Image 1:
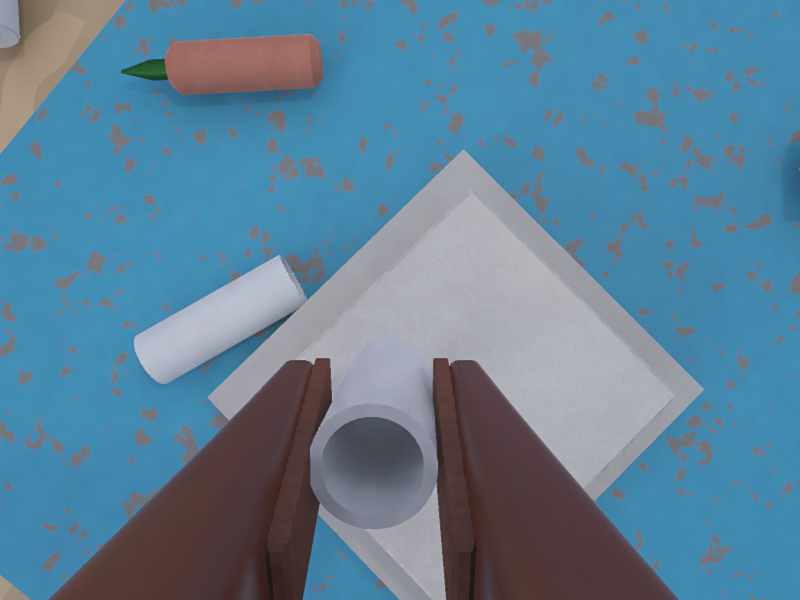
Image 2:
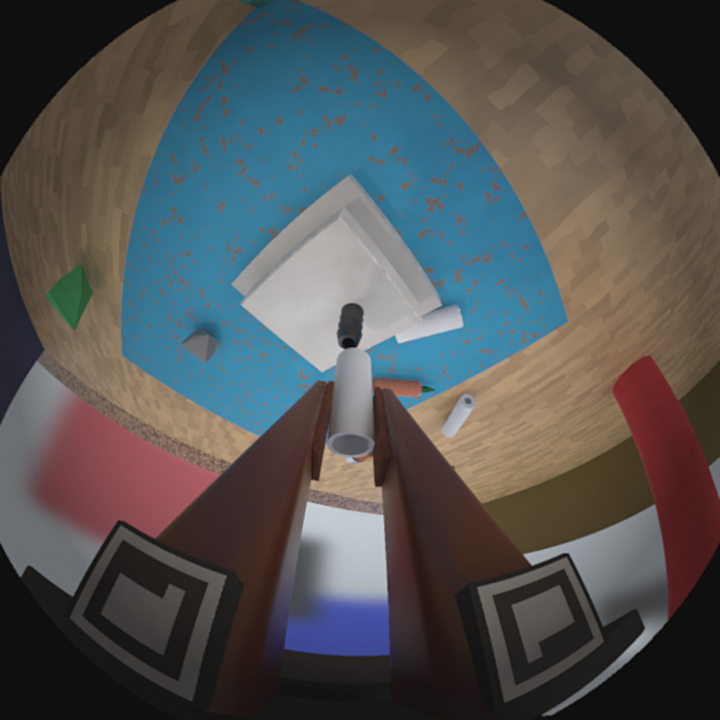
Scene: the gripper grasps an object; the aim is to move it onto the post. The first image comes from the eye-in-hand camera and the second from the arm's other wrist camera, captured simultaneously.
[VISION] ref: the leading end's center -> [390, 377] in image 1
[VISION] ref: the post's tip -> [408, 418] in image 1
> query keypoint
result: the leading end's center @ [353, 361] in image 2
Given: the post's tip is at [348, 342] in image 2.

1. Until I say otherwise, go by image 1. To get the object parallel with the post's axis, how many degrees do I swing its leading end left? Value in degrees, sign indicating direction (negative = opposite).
2
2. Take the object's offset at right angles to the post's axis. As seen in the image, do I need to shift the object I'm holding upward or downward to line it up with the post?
downward
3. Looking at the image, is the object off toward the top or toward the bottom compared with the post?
It's off toward the top of the image.
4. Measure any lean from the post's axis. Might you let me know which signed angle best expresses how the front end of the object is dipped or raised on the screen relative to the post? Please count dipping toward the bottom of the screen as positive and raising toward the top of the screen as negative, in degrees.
-10°
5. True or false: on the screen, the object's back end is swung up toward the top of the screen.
False
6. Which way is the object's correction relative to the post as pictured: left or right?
Right
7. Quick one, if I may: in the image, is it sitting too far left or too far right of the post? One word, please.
left
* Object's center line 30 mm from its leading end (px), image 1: [378, 436]
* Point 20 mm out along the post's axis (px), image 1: [410, 436]
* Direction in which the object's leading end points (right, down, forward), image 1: [0.03, -0.11, 0.99]
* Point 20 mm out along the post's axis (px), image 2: [343, 383]
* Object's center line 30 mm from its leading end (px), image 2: [351, 419]
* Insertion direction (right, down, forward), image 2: [0.06, -0.72, 0.69]
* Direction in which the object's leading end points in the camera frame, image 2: [0.00, -0.60, 0.80]
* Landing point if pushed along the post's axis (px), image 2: [354, 356]
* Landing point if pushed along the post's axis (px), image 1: [391, 376]
